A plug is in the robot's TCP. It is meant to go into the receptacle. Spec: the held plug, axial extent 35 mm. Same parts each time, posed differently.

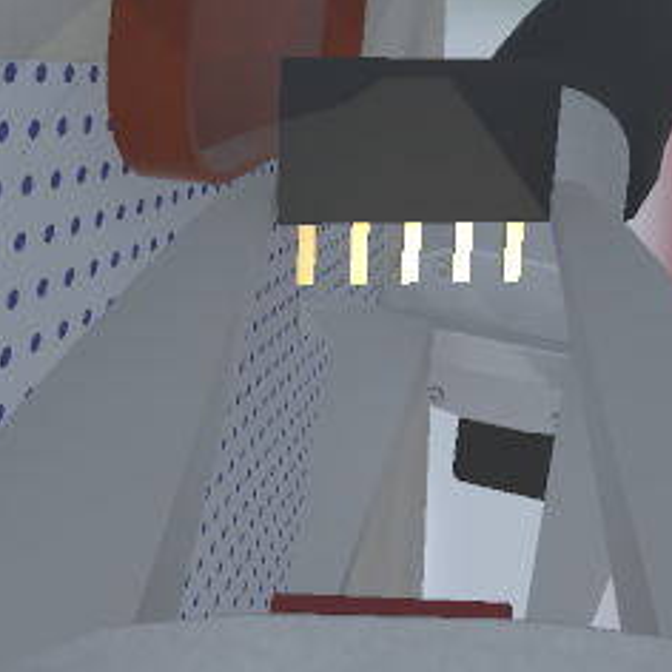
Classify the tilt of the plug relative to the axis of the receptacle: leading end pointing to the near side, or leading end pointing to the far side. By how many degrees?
Near side, 1 degree
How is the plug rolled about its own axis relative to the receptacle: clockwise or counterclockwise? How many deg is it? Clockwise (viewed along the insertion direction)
Counterclockwise, 8 degrees
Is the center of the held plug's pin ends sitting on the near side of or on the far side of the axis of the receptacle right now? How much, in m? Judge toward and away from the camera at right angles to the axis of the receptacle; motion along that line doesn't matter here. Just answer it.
0.000 m
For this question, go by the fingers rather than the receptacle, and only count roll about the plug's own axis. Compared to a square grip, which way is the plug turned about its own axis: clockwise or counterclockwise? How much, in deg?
Counterclockwise, 8 degrees
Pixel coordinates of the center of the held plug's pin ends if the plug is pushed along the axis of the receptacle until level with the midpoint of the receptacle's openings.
(392, 620)

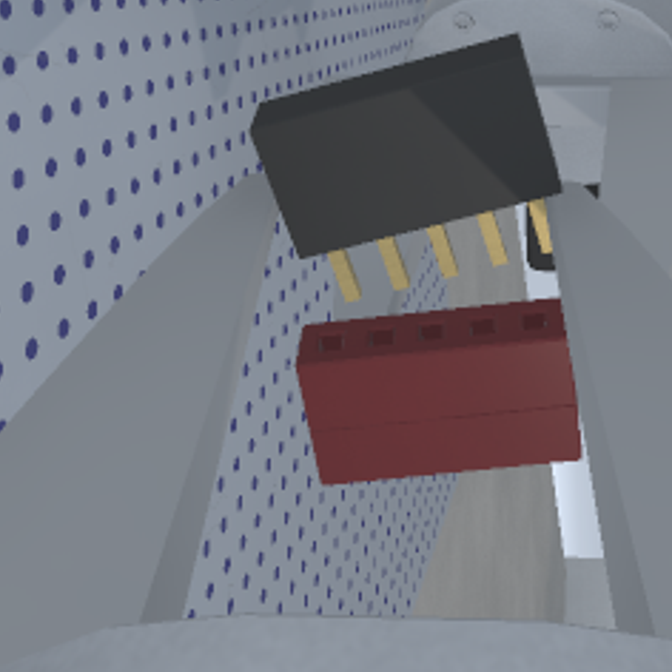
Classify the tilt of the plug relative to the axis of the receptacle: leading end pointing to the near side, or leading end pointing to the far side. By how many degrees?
Near side, 1 degree
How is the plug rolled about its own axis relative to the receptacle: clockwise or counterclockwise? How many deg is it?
0 degrees
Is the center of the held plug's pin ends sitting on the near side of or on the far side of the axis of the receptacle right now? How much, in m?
Far side, 0.004 m
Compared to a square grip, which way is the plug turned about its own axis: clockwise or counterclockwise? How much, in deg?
0 degrees
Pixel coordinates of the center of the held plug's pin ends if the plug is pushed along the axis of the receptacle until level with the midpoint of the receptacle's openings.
(456, 310)

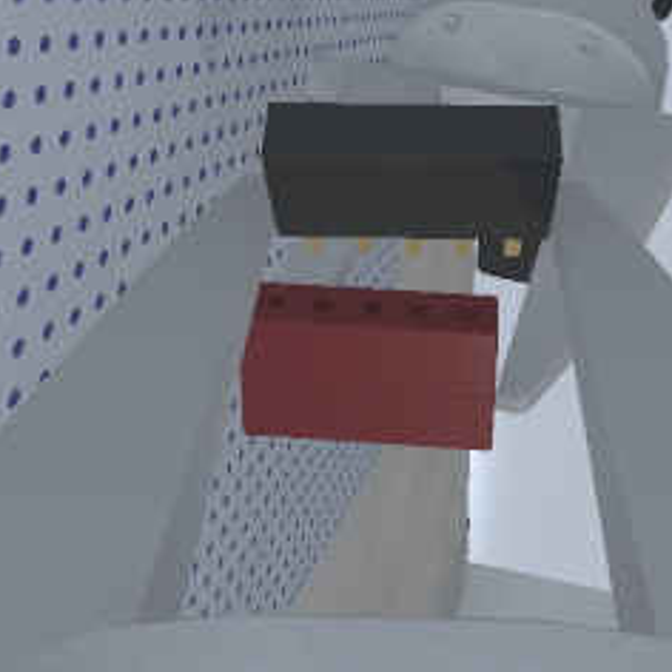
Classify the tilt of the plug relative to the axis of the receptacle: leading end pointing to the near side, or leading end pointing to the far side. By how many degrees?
Far side, 29 degrees
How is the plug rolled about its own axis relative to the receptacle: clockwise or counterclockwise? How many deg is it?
Counterclockwise, 3 degrees
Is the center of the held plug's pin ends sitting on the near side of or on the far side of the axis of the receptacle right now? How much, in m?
Far side, 0.002 m
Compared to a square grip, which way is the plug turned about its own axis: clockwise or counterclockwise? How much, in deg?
0 degrees
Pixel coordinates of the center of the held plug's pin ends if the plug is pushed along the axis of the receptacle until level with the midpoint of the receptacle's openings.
(412, 296)

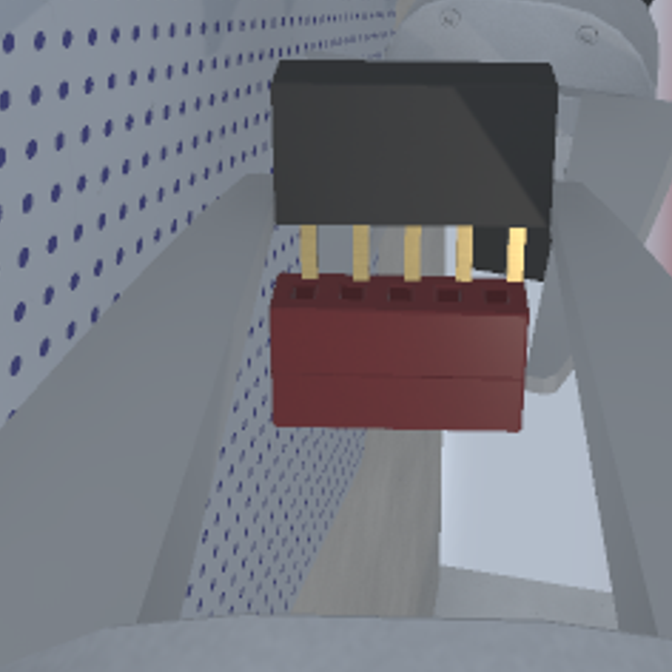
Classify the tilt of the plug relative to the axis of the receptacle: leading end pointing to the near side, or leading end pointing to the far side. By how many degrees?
Near side, 1 degree
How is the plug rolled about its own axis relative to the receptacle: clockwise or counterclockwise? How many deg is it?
Counterclockwise, 1 degree
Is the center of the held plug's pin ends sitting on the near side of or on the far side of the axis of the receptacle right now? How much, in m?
Near side, 0.007 m
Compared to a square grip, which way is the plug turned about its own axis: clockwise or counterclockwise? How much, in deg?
Counterclockwise, 1 degree
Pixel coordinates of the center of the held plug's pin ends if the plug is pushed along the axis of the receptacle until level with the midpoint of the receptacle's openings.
(411, 318)

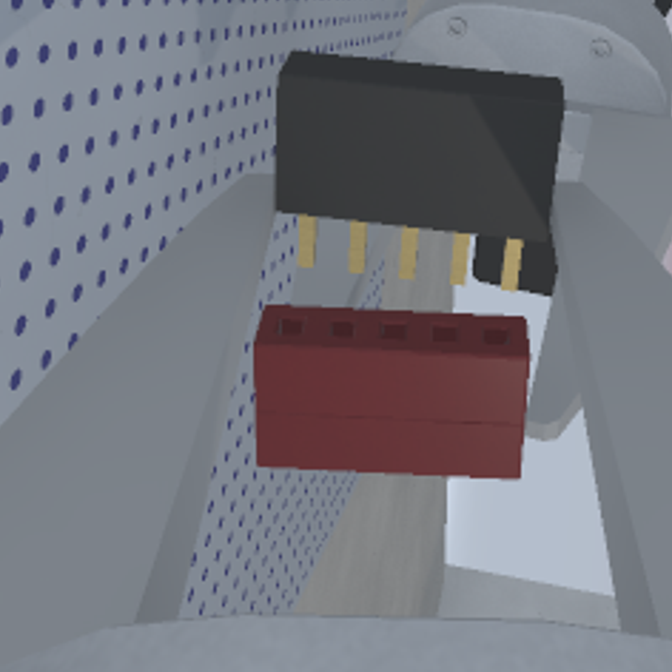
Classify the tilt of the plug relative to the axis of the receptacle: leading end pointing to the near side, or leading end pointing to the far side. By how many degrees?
Far side, 1 degree
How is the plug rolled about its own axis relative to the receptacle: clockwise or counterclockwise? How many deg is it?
Clockwise, 3 degrees
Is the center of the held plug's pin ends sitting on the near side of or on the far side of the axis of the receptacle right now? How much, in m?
Far side, 0.004 m
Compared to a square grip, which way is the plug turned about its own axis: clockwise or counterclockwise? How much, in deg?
Clockwise, 5 degrees
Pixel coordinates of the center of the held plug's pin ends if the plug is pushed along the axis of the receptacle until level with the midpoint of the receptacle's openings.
(406, 311)

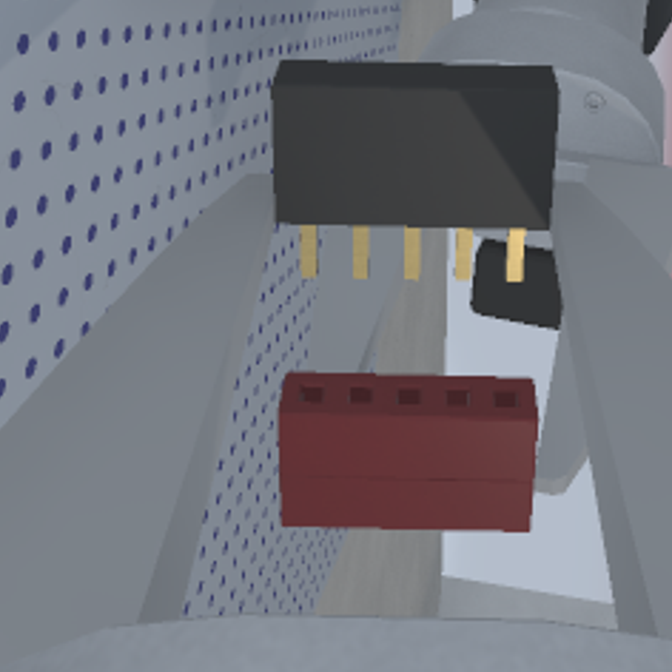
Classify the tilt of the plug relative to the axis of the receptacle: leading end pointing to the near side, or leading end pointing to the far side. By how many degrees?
0 degrees
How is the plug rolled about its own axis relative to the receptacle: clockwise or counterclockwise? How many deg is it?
0 degrees
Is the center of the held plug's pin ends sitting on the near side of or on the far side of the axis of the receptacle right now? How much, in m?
0.000 m
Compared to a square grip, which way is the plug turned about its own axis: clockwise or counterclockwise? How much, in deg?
0 degrees
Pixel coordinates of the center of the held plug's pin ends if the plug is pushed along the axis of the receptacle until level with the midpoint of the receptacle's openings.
(408, 394)

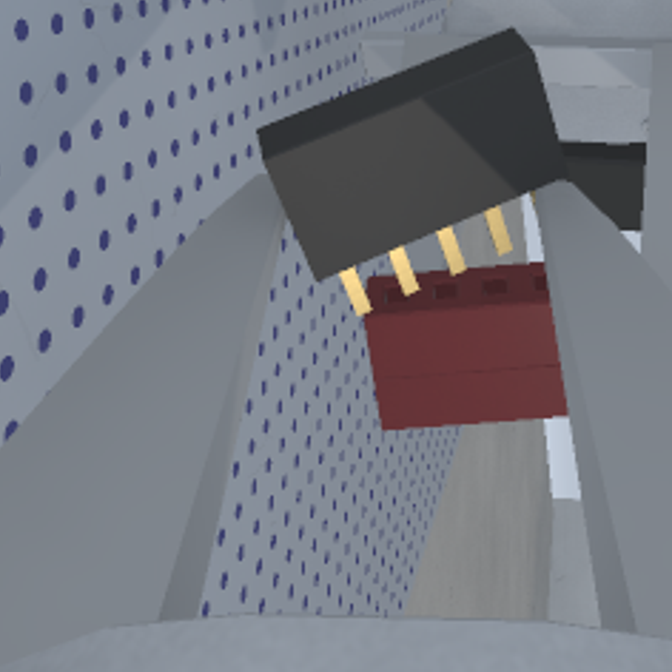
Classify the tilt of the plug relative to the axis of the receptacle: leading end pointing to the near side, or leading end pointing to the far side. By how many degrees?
Far side, 4 degrees
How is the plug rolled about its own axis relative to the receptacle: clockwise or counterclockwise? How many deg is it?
Counterclockwise, 15 degrees
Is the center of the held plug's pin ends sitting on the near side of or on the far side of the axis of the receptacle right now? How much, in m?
0.000 m
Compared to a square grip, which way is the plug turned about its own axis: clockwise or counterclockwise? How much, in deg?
Counterclockwise, 16 degrees
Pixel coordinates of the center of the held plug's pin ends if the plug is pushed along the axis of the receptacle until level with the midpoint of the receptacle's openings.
(459, 286)

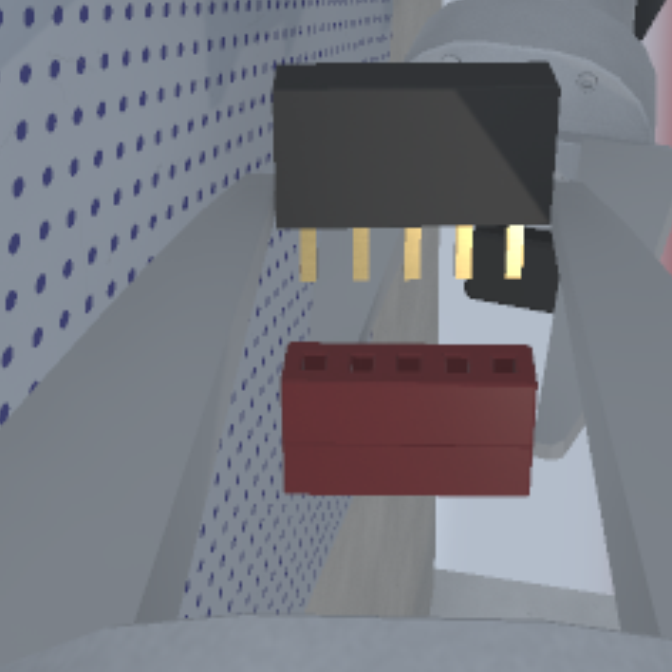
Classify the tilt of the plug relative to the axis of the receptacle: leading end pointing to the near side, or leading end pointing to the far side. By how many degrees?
0 degrees
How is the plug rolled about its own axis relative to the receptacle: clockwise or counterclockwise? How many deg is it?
Counterclockwise, 4 degrees
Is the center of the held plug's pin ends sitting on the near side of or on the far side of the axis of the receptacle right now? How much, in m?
Near side, 0.004 m
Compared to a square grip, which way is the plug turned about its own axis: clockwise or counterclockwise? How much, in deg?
Counterclockwise, 4 degrees
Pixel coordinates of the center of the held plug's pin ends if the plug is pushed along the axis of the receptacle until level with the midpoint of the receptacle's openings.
(409, 379)
